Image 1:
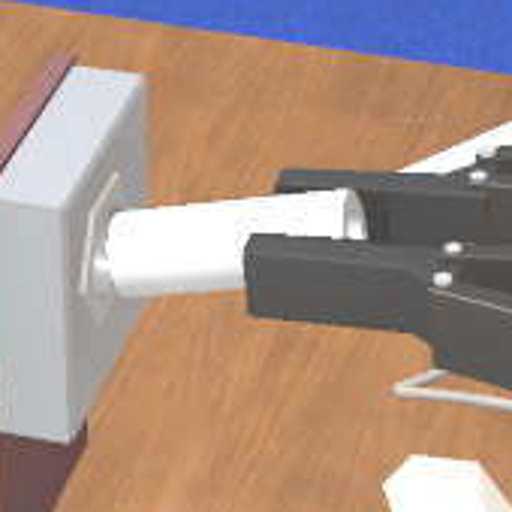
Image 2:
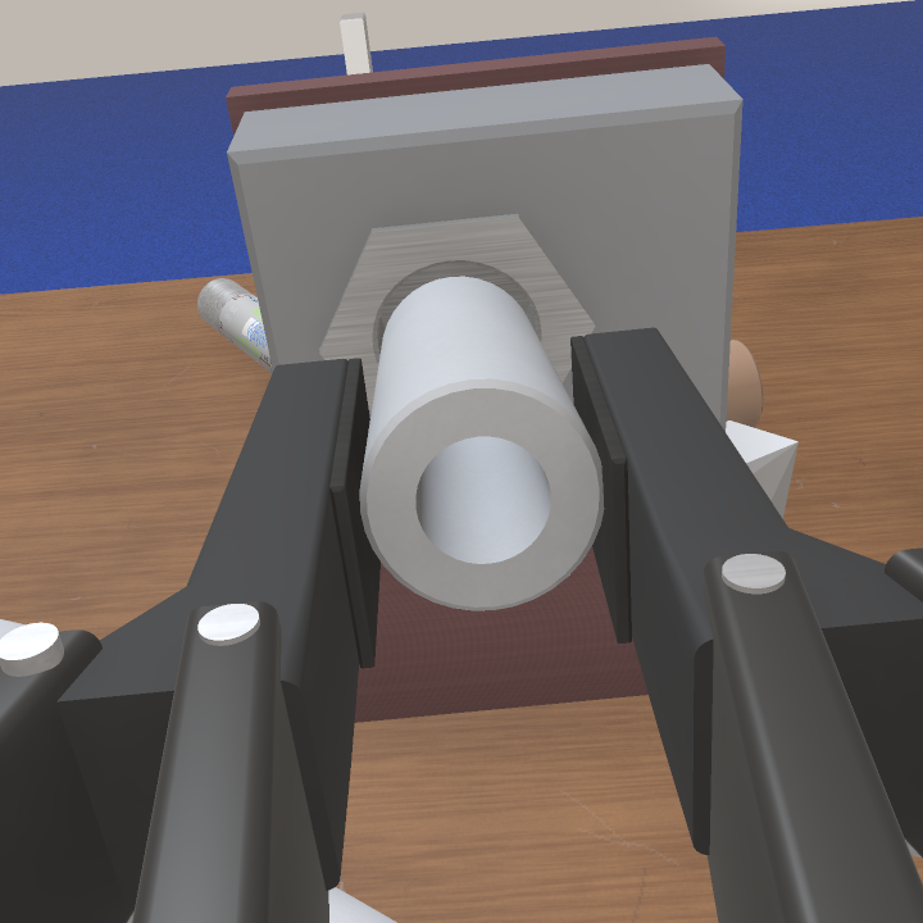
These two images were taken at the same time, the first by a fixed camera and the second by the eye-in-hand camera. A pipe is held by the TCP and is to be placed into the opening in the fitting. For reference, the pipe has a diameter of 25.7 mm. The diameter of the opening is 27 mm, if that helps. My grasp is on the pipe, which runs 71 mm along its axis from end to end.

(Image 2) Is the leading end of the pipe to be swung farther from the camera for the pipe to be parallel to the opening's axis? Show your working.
Leading end at [458, 354]
50 mm back along its center line: [473, 442]
If it were straight, that would be at [474, 537]
The difference has a component of 86.8 px closer to the camera
At about 6.58 px/mm, that's 86.8 / 6.58 = 13.2 mm
Its tail end leans asin(13.2 / 50) = 15° that way, so its leading end points farther from the camera
Final answer: No

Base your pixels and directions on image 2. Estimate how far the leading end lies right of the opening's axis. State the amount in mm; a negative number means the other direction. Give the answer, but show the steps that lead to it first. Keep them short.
Leading end at [458, 354], opening at [457, 339]
Gap along the axis ≈ 4.8 mm
Pushed straight in, it lands at [457, 340]
Its miss has a component of 0.4 px right
Scale that way ≈ 5.91 px/mm
Offset = 0.4 / 5.91 = 0.1 mm
Final answer: 0.1

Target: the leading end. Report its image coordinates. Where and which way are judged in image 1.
[124, 254]

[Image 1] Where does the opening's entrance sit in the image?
[108, 251]

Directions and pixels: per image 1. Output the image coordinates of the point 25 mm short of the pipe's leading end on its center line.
[202, 247]

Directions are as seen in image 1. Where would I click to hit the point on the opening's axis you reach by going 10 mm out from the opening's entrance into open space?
[140, 257]

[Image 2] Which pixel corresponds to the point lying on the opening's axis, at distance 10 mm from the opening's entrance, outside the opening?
[459, 367]

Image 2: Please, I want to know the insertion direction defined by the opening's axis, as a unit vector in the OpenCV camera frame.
[-0.04, -0.55, 0.83]

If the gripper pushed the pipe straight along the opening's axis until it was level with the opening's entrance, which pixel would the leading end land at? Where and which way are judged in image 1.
[108, 252]
